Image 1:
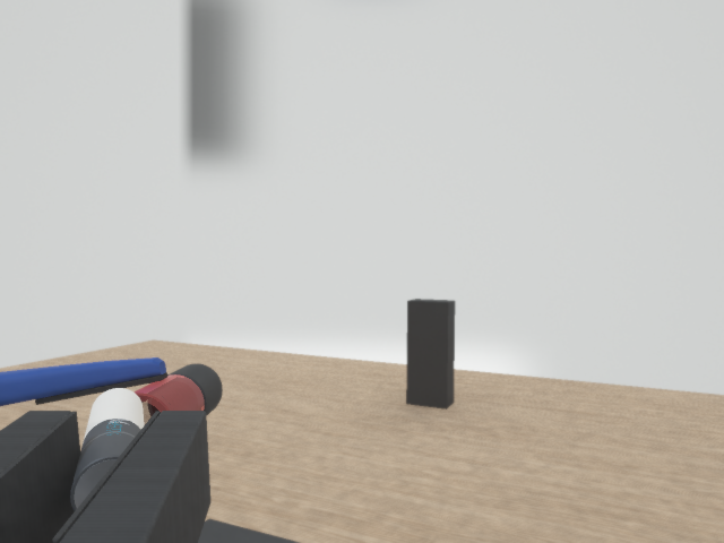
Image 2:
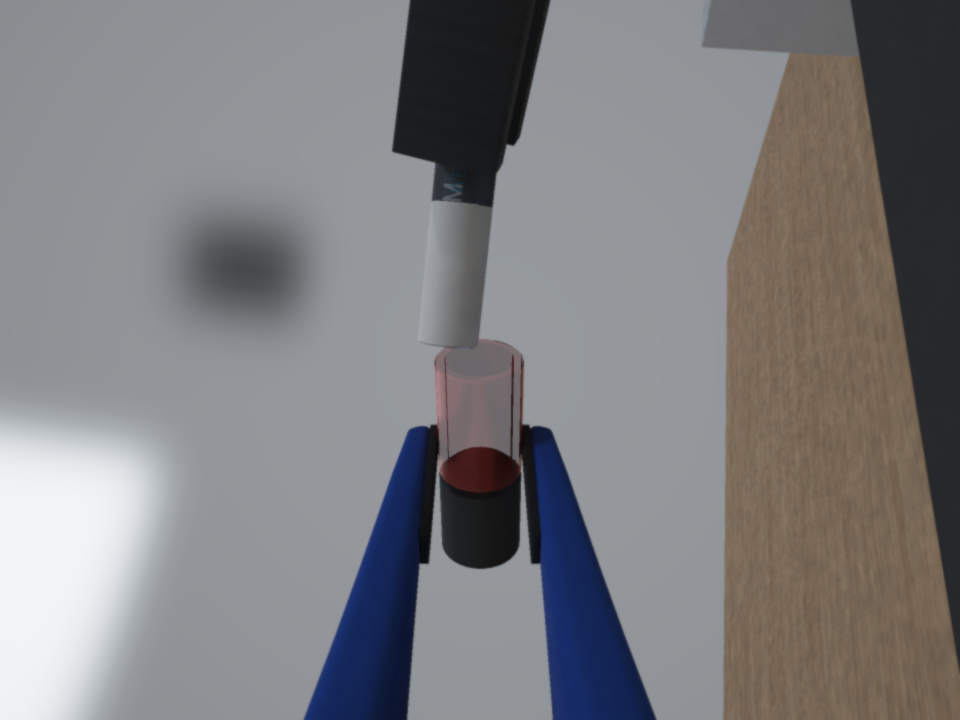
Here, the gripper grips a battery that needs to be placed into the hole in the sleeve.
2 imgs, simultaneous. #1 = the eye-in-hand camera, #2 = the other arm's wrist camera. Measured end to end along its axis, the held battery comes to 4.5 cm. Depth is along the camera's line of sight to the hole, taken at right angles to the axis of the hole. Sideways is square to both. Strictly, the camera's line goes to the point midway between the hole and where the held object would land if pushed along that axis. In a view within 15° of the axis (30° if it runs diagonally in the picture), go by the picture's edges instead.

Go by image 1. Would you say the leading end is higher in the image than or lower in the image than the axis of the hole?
Higher
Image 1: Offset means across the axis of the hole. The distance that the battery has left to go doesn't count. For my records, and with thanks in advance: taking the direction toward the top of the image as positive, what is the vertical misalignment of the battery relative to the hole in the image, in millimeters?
+5.8 mm
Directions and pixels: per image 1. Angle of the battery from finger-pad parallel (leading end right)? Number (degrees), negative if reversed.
-22.0
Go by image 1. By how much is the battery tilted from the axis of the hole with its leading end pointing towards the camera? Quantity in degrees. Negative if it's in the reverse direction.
-18.7
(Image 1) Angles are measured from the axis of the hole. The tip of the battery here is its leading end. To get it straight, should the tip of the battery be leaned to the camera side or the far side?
Lean it 18.7° to the camera side.
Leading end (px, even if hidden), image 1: (117, 411)
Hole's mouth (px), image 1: (138, 428)
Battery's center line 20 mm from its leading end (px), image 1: (114, 440)
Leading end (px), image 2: (447, 344)
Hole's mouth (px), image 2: (479, 358)
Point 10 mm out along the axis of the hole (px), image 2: (478, 308)
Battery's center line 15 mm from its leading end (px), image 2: (456, 258)
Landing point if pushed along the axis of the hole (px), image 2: (448, 365)
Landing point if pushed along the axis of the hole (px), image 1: (125, 406)
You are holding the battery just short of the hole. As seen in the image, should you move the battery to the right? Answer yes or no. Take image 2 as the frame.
Yes
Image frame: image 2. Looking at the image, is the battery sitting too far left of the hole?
Yes
